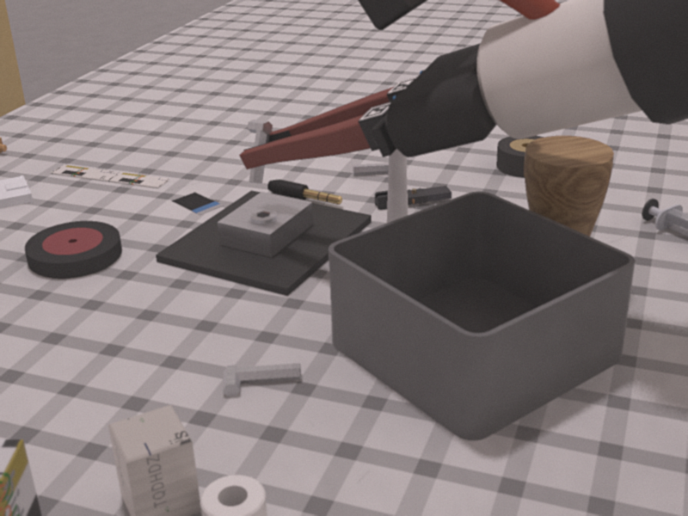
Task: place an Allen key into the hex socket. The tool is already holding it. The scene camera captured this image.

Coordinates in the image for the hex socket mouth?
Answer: (263, 214)

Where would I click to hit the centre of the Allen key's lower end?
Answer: (255, 183)

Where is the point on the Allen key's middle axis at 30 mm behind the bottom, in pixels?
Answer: (262, 135)

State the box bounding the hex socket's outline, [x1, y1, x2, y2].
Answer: [256, 211, 269, 217]

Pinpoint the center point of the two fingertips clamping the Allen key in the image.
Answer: (253, 152)

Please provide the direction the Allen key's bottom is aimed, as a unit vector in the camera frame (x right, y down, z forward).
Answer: [-0.15, 0.98, 0.10]

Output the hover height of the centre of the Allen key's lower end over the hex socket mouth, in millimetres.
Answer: 21.3 mm

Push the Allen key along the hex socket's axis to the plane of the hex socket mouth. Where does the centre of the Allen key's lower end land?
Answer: (257, 213)

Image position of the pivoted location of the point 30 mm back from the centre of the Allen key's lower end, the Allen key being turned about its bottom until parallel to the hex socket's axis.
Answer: (251, 137)

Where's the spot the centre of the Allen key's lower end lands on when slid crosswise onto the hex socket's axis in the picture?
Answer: (260, 183)

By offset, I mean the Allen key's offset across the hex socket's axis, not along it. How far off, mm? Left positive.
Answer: 3.2 mm

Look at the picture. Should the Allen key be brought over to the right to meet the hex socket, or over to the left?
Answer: right

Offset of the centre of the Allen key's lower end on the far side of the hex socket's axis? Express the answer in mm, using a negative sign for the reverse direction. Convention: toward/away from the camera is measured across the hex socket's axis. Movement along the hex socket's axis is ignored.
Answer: 1.4

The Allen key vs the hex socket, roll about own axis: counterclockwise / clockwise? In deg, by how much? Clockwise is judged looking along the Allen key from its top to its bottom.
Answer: Unclear from this view: probably between 49 degrees clockwise and 15 degrees clockwise. I'd look again from closer, or from another side.

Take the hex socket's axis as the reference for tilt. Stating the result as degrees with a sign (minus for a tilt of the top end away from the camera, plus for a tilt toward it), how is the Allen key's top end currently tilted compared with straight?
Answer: -22°

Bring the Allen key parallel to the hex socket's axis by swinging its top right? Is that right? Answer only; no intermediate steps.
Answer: No

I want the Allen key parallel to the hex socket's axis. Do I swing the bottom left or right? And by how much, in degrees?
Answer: Right, 13 degrees
